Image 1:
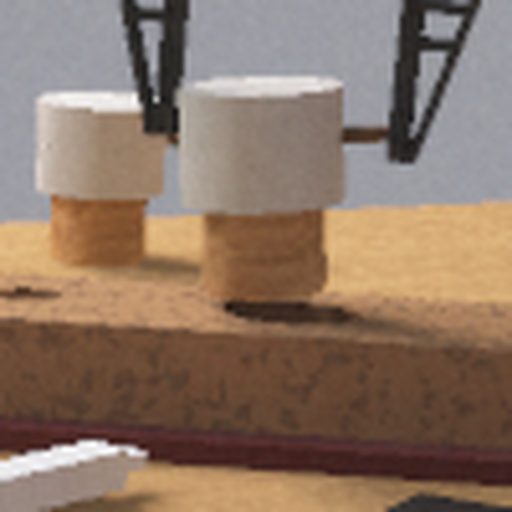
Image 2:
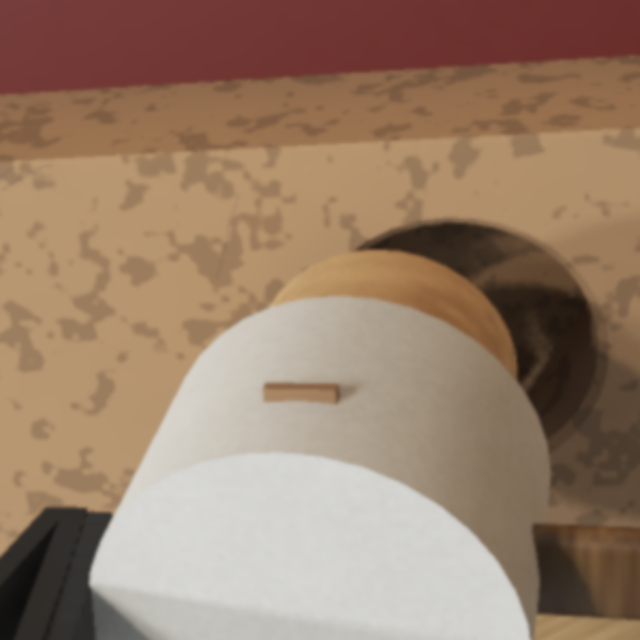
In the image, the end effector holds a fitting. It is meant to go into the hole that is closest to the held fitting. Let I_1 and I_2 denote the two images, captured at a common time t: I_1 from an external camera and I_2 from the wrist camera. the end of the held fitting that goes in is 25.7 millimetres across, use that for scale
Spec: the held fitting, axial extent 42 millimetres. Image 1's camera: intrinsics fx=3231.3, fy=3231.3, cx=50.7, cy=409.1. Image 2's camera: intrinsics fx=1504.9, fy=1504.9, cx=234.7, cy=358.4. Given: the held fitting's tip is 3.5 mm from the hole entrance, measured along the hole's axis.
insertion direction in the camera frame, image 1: [-0.04, 0.97, 0.22]
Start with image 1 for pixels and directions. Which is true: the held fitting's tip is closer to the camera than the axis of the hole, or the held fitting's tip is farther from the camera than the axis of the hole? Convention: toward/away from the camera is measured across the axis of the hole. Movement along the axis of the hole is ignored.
farther
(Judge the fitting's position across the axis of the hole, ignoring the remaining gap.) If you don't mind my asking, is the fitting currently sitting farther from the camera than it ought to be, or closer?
farther
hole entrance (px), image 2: (453,355)
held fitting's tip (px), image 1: (265,290)
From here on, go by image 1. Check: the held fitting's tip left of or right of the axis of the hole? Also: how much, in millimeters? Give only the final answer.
left, 6 mm
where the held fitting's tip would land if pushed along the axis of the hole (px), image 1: (264,307)
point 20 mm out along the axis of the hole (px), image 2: (446,466)
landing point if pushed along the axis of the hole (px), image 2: (389,343)
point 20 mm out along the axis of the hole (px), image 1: (300,215)
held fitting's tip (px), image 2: (386,361)
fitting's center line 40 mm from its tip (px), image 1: (260,98)
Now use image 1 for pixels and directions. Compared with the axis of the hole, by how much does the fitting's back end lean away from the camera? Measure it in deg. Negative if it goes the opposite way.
0
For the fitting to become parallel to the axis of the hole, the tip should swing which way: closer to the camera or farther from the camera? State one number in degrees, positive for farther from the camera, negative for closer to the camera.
0
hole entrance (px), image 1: (294,310)
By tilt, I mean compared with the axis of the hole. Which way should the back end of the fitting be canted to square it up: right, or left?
It should be canted right.
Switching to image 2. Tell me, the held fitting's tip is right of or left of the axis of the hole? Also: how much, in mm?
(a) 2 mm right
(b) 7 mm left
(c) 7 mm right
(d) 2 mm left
b
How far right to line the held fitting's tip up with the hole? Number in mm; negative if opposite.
+7
